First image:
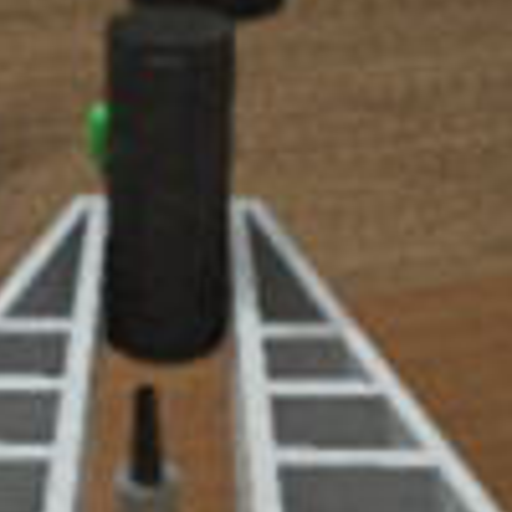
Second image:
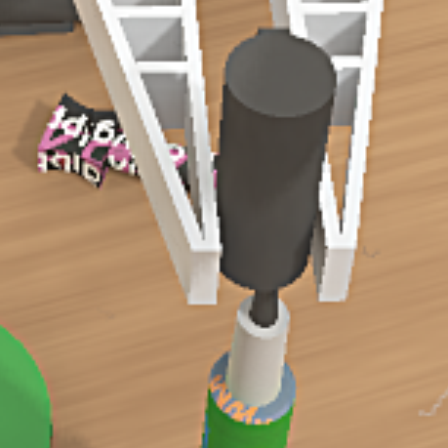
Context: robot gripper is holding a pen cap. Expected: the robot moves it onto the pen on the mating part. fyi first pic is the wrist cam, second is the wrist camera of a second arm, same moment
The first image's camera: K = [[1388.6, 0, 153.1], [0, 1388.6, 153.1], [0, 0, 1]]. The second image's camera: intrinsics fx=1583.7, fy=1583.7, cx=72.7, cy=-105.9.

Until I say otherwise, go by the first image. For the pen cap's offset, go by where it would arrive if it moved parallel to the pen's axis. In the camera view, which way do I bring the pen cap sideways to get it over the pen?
To the left

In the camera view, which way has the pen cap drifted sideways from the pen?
To the right

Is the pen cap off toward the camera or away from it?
away

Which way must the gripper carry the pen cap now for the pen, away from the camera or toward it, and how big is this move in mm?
Toward the camera, 1.3 mm.

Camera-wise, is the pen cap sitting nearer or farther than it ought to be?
farther
